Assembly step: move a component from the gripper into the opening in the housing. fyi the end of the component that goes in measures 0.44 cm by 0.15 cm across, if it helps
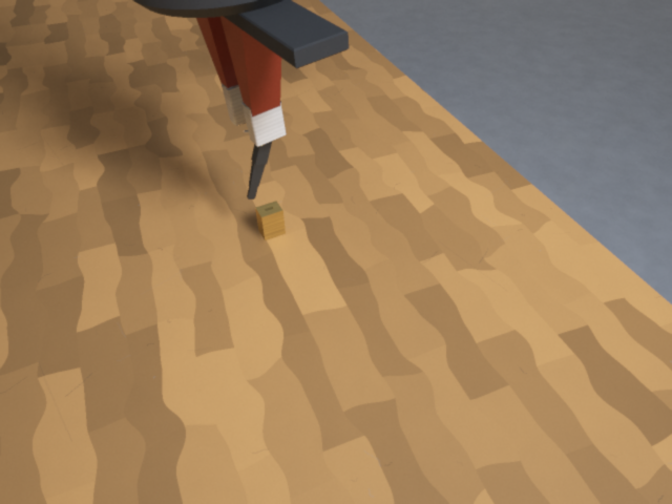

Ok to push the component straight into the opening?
Not yet. Swing the component's rear end 17.7° to the left and 3.3° nearer to the camera, pivoting on its tip. Turn it 4.4° clockwise, as seen from its rear end. Move the component 8.6 mm to the right and 4.0 mm further from the camera. Then push it straight in.
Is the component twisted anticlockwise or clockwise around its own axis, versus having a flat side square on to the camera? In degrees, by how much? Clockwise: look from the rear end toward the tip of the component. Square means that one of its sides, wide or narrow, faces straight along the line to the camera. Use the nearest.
Can't tell exactly from this view: somewhere between 24.0° anticlockwise and 71.0° anticlockwise. I'd look again from closer, or from another side.
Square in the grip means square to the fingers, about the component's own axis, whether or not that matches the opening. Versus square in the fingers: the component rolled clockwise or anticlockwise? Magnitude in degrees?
Can't tell exactly from this view: probably between 43.0° clockwise and 5.0° anticlockwise. A closer look or another angle would help.
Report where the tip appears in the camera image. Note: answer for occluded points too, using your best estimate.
[250, 198]
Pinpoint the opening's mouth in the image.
[269, 208]
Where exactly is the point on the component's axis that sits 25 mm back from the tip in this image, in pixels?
[260, 155]
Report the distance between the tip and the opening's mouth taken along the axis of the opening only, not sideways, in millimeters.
11.2 mm
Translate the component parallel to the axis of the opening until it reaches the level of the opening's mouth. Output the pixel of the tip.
[253, 215]
